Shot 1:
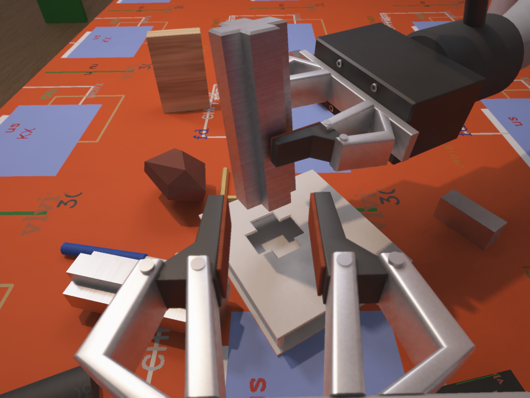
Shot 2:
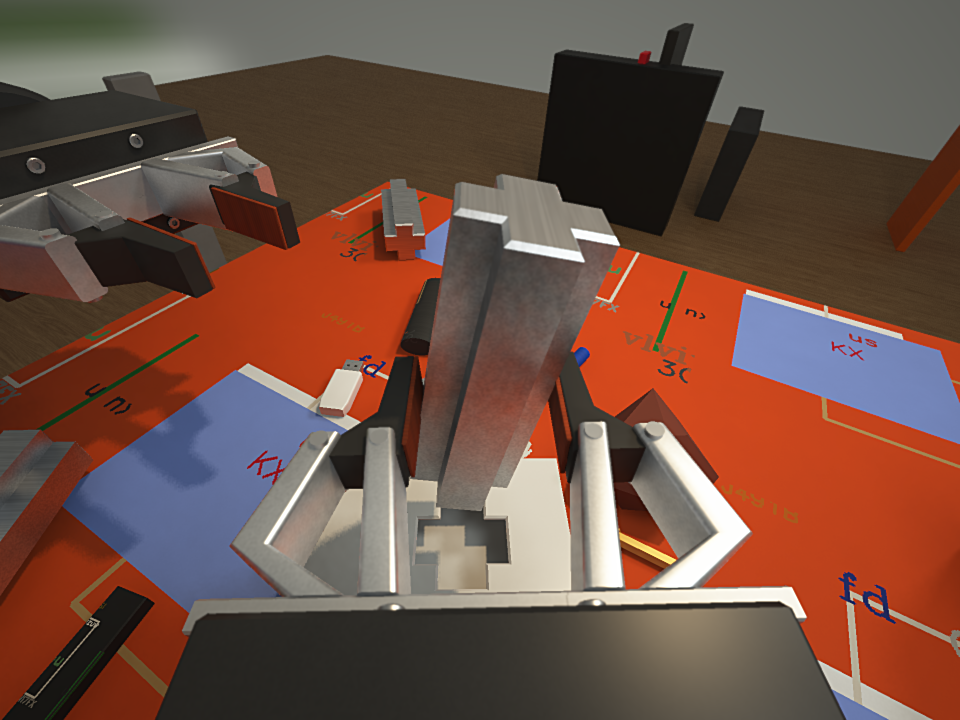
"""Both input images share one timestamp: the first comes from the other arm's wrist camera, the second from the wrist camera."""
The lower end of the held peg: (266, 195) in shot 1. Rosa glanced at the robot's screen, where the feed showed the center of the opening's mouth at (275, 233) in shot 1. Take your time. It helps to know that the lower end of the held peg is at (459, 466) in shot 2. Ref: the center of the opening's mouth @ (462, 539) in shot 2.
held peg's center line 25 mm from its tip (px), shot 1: (262, 162)
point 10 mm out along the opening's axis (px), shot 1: (275, 224)
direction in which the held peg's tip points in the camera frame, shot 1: [0.09, 0.81, 0.58]
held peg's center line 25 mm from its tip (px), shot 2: (470, 427)
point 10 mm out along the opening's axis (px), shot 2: (462, 529)
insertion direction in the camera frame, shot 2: [-0.05, 0.72, 0.69]
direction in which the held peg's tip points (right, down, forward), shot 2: [-0.20, 0.71, 0.67]
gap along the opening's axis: 45.7 mm
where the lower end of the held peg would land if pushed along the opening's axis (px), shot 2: (457, 520)
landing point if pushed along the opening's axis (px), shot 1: (267, 239)

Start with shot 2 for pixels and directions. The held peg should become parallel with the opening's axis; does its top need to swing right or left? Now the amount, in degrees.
9 degrees left

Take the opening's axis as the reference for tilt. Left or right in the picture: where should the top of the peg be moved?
Left

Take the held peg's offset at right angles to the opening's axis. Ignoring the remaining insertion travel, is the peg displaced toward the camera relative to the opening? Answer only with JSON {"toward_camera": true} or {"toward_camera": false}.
{"toward_camera": false}

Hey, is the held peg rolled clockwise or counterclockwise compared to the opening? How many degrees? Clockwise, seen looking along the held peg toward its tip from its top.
1 degree clockwise
